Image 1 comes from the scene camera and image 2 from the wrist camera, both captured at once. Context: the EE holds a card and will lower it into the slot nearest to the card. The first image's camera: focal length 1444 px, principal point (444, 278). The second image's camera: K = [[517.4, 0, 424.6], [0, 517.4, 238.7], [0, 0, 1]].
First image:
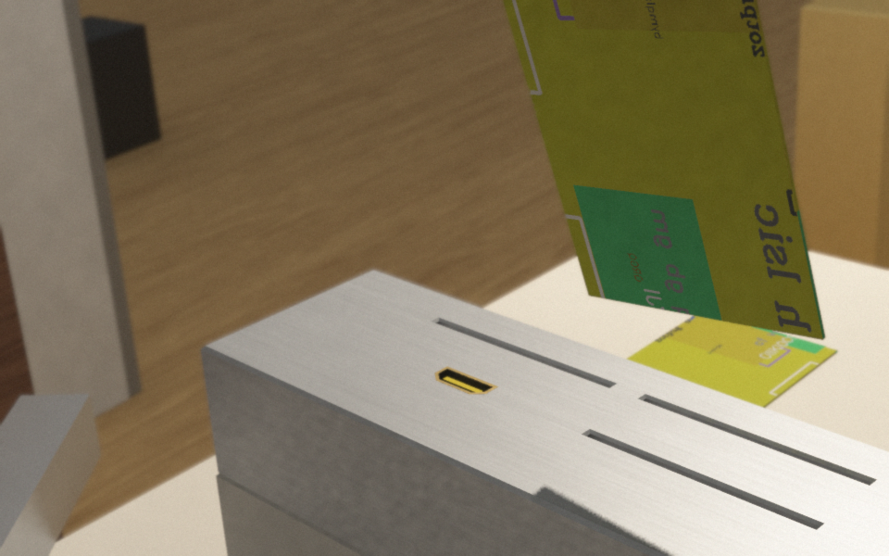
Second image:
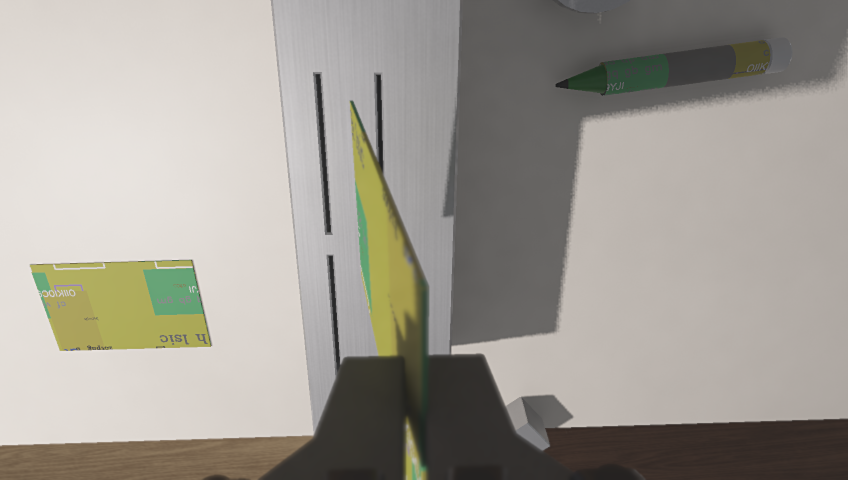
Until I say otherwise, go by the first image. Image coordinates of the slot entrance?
(695, 476)
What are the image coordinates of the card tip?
(699, 315)
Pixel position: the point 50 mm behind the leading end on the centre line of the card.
(640, 80)
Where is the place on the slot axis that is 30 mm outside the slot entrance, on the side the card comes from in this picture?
(697, 340)
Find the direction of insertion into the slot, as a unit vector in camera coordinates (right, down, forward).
[0.06, 0.91, 0.41]
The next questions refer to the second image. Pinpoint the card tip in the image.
(357, 196)
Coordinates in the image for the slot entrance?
(380, 158)
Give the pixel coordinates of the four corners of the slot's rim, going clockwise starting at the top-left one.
(376, 77), (381, 77), (384, 231), (380, 231)
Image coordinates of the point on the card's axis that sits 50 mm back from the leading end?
(385, 298)
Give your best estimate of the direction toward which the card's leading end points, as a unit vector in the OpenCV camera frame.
[-0.22, -0.48, 0.85]
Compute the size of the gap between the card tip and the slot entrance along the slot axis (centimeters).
3.28 cm
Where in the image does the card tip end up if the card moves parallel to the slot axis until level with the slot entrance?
(368, 166)
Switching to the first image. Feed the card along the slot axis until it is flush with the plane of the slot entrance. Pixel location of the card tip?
(697, 463)
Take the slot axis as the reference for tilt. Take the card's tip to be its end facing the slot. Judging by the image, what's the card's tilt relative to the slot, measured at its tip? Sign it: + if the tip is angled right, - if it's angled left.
12°
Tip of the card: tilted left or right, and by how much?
Right by 12°
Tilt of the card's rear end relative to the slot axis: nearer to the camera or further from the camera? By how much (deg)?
Nearer, 7 deg
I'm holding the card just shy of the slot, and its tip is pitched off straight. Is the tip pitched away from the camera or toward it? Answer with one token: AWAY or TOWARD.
AWAY
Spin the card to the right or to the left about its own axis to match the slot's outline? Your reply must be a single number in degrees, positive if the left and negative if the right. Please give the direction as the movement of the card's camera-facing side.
1
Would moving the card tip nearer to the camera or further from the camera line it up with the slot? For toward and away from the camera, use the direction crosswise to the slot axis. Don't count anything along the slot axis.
Nearer
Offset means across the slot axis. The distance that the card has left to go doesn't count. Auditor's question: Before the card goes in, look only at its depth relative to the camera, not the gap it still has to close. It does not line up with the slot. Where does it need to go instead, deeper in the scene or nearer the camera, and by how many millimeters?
Nearer the camera, 4.9 mm
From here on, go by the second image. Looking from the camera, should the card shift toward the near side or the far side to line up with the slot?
Near side
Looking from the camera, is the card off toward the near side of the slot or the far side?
Far side
